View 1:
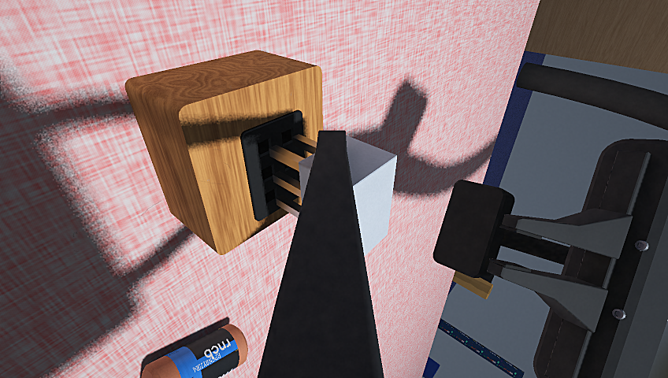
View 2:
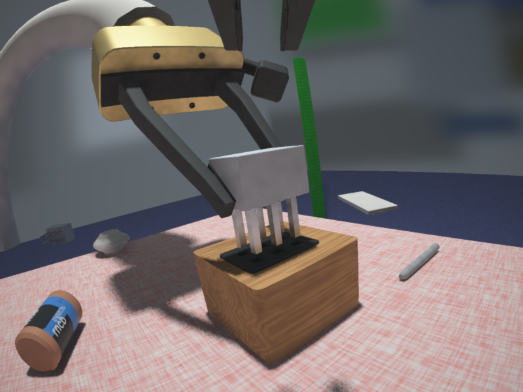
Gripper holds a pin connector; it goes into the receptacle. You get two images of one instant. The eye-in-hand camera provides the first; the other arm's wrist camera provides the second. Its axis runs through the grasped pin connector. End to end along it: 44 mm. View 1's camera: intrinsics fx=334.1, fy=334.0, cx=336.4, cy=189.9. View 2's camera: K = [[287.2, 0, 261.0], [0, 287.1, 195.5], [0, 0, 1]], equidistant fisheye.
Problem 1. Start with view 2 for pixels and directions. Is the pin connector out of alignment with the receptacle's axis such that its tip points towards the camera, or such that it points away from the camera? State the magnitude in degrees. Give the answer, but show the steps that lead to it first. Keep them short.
If it were straight, the pin connector would be seen about 70° from end-on
It's seen about 70° from end-on
Its back end leans 70 - 70 = 0°
Answer: 0 deg

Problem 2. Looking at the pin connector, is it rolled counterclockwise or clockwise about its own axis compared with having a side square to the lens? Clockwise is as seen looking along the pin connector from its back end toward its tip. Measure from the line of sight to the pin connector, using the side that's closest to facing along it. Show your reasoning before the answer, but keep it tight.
Across its tip, its midline runs from (246, 250) to (290, 232)
Square to the camera, that would run from (241, 245) to (297, 237)
So it's rolled about 36° counterclockwise
Answer: Counterclockwise

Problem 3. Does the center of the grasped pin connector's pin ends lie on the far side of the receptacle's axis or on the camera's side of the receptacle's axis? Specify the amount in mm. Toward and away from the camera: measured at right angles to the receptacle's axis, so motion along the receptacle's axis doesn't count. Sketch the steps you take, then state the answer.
View 2: tip at (269, 241), receptacle at (269, 247)
View 1: tip at (287, 170), receptacle at (279, 167)
Let g be the gap along the axis, d the offset away from view 2's camera, and s the offset to the right in view 2
s ≈ 0.4 mm
In view 2 it looks 3.2 mm out along the axis: 0.93 g + 0.36 d = 3.2
In view 1 it looks 3.3 mm out along the axis: 0.74 g - 0.66 d - 0.12 s = 3.3
Solving: g = 3.8 mm, d = -0.8 mm
Answer: Camera's side, 0.8 mm
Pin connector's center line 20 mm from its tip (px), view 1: (322, 188)
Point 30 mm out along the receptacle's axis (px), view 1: (332, 196)
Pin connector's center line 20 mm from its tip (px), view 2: (263, 201)
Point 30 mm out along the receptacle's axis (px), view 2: (260, 188)
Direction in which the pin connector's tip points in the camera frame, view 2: [0.14, 0.97, 0.19]
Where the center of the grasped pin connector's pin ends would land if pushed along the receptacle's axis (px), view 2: (270, 248)
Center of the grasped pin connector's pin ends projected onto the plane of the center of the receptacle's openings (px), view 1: (281, 167)
